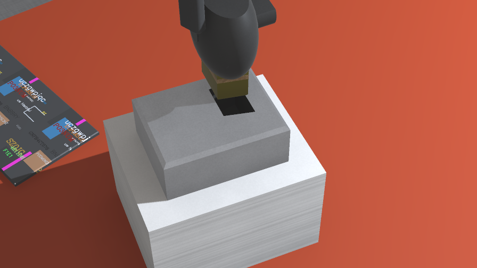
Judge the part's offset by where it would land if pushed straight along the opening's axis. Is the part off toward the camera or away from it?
away
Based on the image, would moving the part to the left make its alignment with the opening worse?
Yes
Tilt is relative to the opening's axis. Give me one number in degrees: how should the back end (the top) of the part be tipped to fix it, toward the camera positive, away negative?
-6°
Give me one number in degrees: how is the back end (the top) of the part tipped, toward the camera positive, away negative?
+6°
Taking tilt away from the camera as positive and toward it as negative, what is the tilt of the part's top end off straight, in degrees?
-6°
